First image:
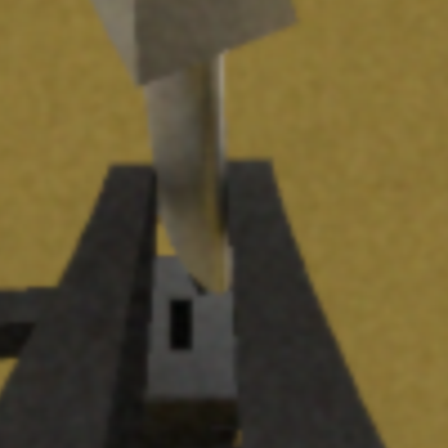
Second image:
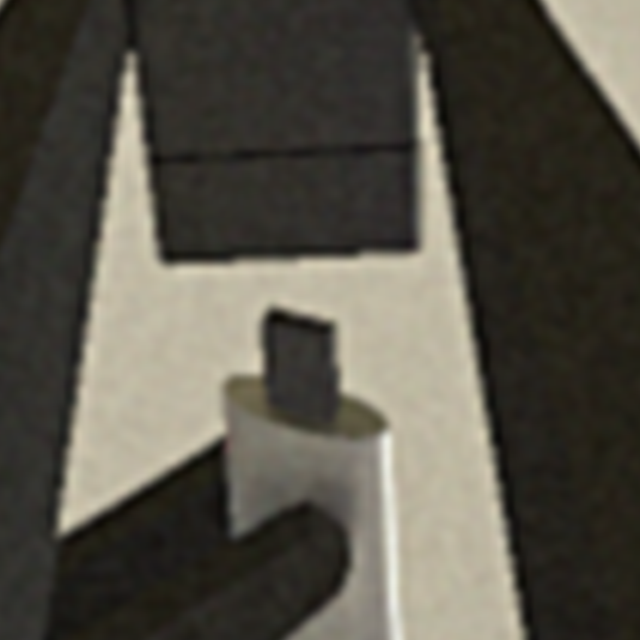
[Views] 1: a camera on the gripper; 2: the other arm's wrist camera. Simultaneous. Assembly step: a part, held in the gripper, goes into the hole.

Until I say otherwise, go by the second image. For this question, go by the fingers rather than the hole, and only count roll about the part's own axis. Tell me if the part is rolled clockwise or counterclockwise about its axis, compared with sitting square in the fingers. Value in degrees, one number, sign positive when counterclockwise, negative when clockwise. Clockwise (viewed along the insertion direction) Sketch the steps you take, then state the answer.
Across its tip, its midline runs from (263, 311) to (332, 330)
Square in the fingers, that would run from (260, 322) to (335, 319)
So it's rolled about 23° counterclockwise
Answer: 23
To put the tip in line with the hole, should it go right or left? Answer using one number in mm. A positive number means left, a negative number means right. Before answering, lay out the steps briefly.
Tip at (297, 320), hole at (288, 190)
Gap along the axis ≈ 11.6 mm
Pushed straight in, it lands at (286, 176)
Its miss has a component of 1.1 px left
Scale that way ≈ 17.51 px/mm
Offset = 1.1 / 17.51 = 0.1 mm
Answer: -0.1
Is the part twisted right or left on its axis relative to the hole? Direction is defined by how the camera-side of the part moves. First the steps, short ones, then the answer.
Across its tip, its midline runs from (263, 311) to (332, 330)
Matched to the hole, that would run from (260, 322) to (335, 319)
So it's rolled about 23° left
Answer: Left
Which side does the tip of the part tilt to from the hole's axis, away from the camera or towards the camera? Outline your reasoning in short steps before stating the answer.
Tip at (297, 320)
20 mm back along its center line: (314, 556)
If it were straight, that would be at (314, 536)
The difference has a component of 20.3 px towards the camera
At about 13.64 px/mm, that's 20.3 / 13.64 = 1.5 mm
Its back end leans asin(1.5 / 20) = 4° that way, so its tip points away from the camera
Answer: Away
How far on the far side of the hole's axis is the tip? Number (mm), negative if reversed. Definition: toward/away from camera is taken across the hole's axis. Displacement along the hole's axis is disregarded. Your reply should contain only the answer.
1.1
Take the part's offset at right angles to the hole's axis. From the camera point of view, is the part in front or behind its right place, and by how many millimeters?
Behind, 1.1 mm
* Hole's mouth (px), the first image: (180, 324)
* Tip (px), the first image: (196, 271)
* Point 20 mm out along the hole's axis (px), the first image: (187, 225)
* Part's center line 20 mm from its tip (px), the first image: (186, 154)
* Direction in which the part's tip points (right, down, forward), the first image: [0.05, 0.57, 0.82]
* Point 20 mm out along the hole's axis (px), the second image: (307, 430)
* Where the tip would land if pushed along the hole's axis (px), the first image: (192, 325)
